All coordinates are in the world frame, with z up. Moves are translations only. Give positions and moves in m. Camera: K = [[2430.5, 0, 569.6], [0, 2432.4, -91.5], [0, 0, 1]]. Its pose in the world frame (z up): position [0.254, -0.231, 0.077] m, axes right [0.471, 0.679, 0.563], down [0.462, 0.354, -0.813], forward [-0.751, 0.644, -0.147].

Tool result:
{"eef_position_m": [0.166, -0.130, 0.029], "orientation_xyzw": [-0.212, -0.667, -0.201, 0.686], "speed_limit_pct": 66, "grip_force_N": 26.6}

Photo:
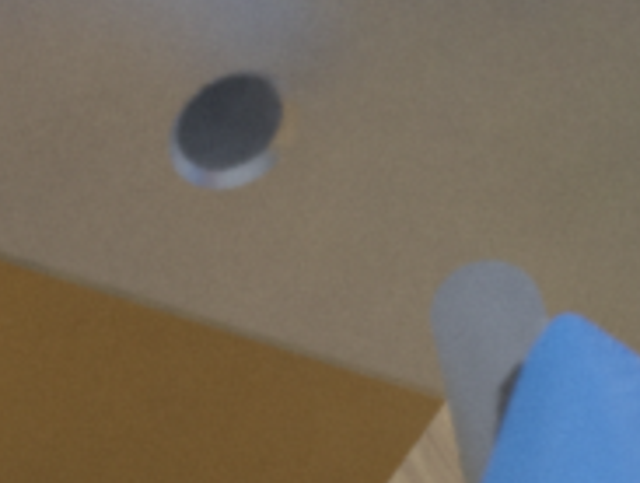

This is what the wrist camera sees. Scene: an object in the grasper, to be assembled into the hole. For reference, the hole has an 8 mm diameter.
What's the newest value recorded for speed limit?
66%
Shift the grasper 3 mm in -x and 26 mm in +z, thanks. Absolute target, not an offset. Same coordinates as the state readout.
[0.163, -0.130, 0.055]
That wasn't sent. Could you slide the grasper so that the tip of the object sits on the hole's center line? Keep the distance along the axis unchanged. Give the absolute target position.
[0.166, -0.143, 0.028]
